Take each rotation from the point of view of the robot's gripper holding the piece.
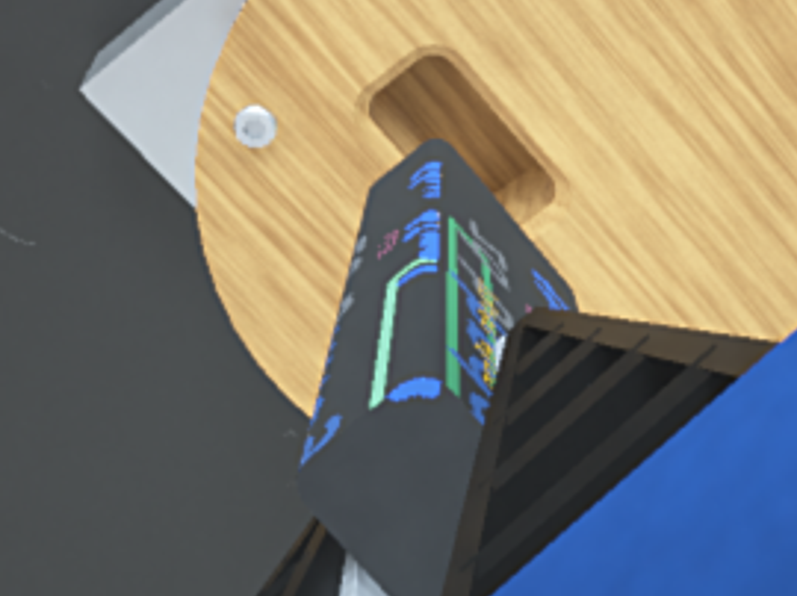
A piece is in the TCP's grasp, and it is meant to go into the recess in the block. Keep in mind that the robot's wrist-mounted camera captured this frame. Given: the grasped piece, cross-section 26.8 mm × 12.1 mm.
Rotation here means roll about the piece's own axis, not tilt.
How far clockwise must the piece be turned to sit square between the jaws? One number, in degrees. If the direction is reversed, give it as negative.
-4.6

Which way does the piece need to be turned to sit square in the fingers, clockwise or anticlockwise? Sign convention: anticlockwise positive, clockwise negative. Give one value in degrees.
4.6
